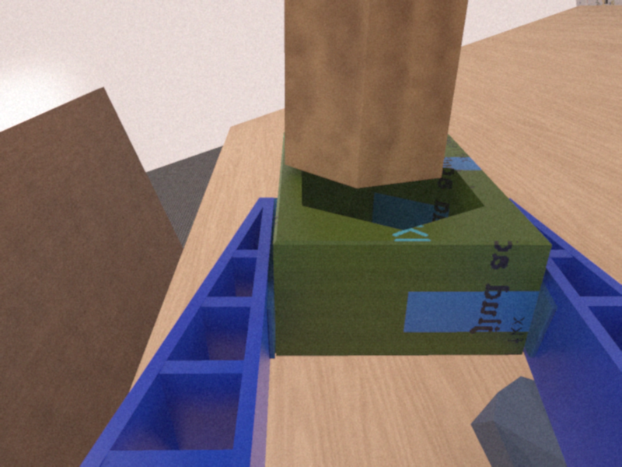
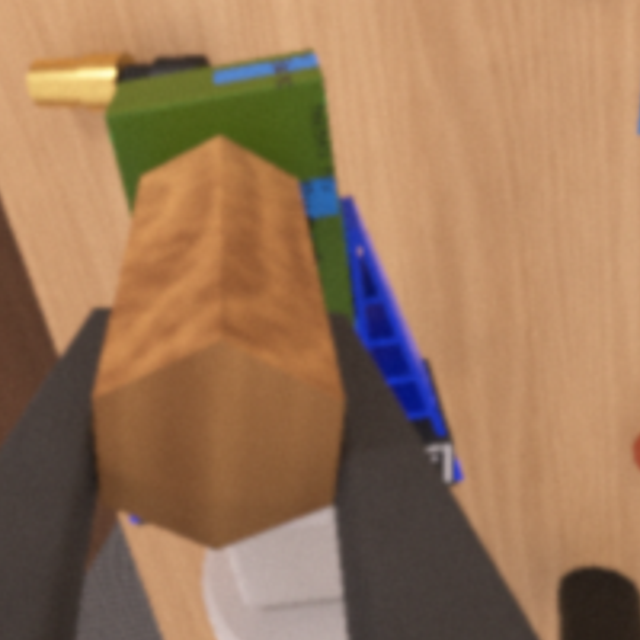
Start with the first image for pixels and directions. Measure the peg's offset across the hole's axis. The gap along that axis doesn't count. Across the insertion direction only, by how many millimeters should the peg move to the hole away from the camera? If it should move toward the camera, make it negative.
-11.9 mm
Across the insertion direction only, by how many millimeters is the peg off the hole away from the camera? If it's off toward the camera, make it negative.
+11.9 mm
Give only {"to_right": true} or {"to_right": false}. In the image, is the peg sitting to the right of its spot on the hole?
{"to_right": false}
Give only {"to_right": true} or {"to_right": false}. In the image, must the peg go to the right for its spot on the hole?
{"to_right": true}
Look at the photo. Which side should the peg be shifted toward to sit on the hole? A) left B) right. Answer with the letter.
B
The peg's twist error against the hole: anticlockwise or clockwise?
The twist error is clockwise.
